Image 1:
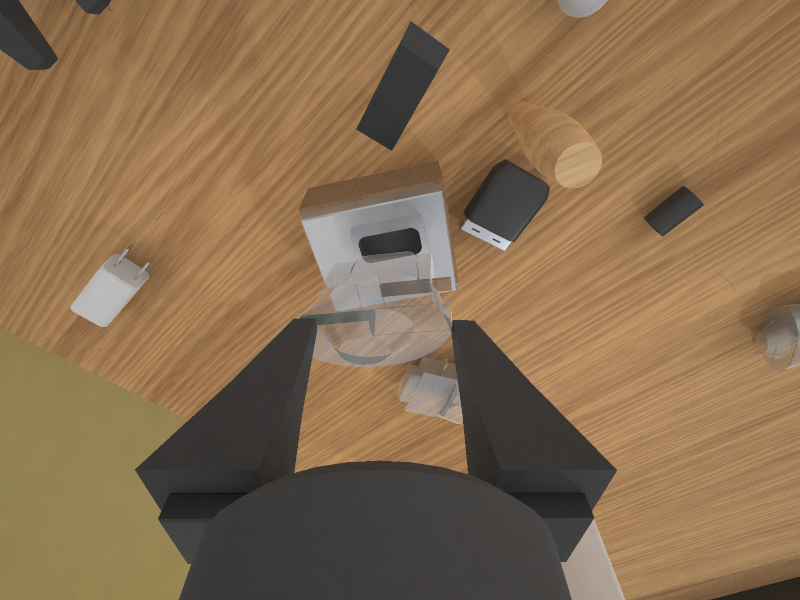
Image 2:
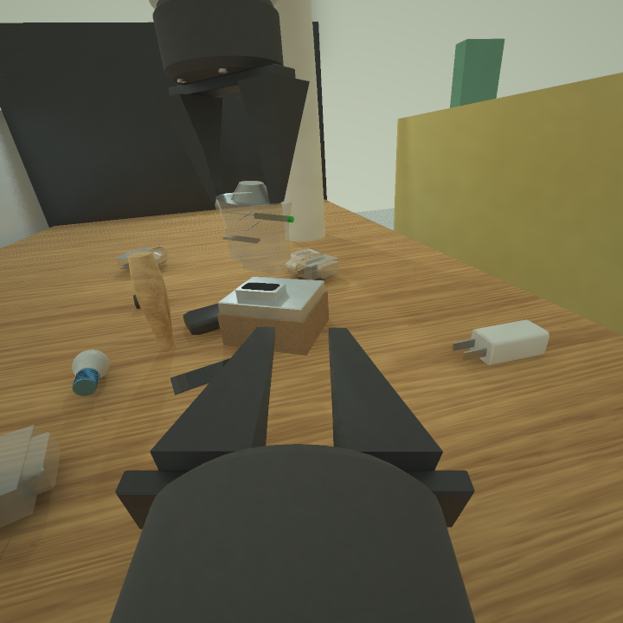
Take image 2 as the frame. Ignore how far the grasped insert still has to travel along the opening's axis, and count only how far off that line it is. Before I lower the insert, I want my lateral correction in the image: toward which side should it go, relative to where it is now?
The left.
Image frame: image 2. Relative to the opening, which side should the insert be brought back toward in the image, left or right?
Left
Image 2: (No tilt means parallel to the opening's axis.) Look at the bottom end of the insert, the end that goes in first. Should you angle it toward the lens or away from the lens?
toward
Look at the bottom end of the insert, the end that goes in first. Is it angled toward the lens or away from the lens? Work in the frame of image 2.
away
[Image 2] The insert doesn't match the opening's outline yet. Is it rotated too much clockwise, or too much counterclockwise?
It's rotated too much clockwise.
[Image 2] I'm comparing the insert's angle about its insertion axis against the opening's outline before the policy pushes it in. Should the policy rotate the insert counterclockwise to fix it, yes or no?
Yes.
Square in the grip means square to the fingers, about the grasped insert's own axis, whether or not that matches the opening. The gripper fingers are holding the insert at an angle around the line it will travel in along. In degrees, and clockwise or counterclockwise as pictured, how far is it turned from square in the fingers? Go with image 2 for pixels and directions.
11 degrees, counterclockwise
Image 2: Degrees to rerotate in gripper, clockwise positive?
+11°
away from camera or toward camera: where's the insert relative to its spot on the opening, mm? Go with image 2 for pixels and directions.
away from camera, 1.4 mm
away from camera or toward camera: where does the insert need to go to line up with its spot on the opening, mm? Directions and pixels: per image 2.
toward camera, 1.4 mm
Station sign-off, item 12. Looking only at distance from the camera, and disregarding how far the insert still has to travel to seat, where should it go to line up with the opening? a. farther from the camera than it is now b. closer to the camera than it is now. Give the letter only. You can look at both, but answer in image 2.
b
